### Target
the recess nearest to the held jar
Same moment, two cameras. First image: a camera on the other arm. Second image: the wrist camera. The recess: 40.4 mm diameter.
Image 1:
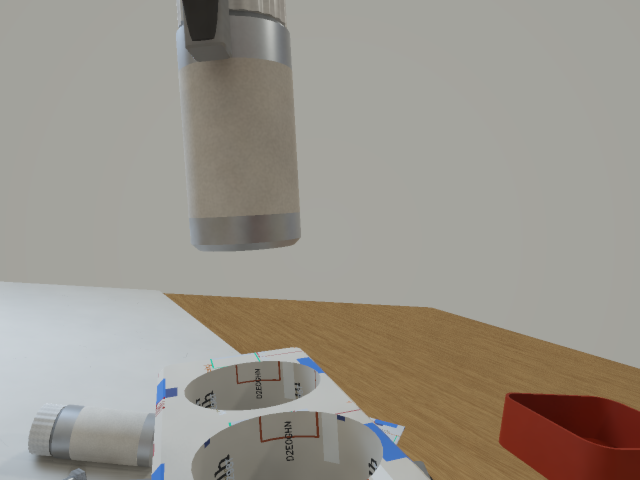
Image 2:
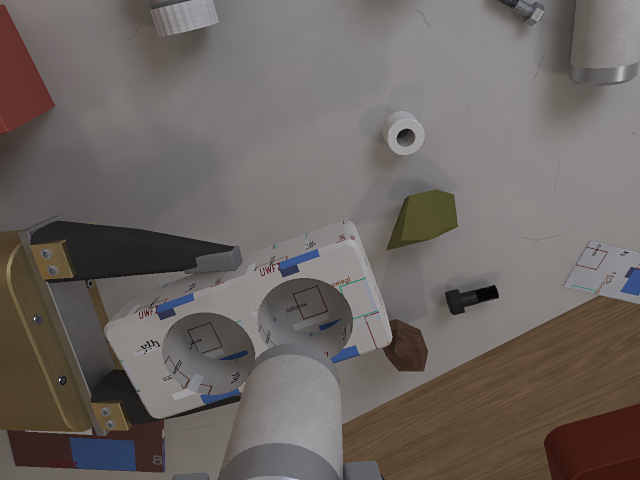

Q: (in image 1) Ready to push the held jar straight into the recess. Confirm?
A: Yes. It's lined up and straight, so push it straight in.
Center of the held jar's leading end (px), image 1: [247, 246]
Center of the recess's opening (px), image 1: [253, 382]
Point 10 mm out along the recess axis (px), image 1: [251, 349]
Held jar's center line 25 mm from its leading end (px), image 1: [241, 159]
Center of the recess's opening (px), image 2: [305, 322]
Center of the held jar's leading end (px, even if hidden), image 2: [293, 381]
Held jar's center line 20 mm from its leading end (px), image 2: [289, 419]
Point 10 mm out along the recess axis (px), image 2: [303, 334]
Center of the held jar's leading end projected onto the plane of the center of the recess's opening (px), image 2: [300, 325]
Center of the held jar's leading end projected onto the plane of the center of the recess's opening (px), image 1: [256, 384]
